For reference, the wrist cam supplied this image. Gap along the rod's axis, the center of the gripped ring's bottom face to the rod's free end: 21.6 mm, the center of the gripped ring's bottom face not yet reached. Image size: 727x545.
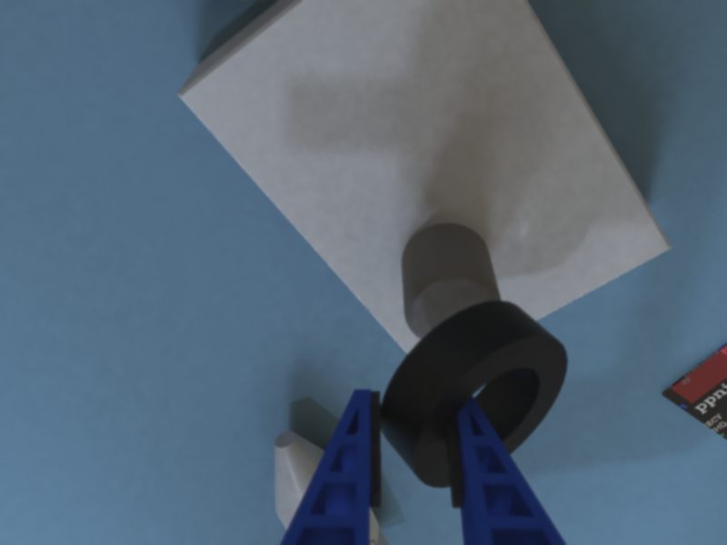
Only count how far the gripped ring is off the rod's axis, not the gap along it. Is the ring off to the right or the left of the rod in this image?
The left

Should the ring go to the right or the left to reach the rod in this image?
The right

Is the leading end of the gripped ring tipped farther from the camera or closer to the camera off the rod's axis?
closer

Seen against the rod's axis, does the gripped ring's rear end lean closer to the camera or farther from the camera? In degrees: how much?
farther, 14°

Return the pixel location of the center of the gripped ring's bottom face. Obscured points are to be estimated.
[456, 376]

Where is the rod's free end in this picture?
[453, 313]

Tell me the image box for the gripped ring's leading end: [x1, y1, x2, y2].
[378, 300, 527, 447]

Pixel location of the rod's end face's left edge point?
[412, 319]

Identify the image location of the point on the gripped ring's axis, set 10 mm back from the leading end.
[488, 408]

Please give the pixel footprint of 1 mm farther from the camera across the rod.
3.6

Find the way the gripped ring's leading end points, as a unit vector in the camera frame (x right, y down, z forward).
[-0.54, -0.54, 0.64]

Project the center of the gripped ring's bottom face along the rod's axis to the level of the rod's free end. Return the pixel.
[447, 315]

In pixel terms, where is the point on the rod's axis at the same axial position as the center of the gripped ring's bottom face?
[462, 375]
